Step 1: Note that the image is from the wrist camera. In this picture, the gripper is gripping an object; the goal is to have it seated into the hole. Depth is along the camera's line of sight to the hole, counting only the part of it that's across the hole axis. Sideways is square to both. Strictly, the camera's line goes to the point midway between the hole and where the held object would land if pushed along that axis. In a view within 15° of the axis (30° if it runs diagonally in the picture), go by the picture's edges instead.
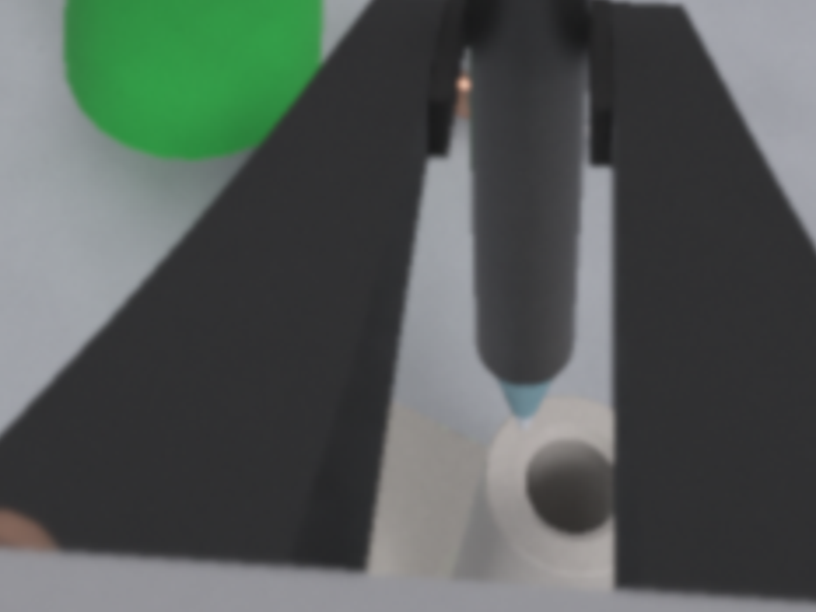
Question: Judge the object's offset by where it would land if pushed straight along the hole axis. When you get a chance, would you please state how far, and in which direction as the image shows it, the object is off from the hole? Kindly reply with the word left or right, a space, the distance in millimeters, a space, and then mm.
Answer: left 7 mm

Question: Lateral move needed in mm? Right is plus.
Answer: 7 mm

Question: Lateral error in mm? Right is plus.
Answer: -7 mm

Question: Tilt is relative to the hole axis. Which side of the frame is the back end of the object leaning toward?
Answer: Left
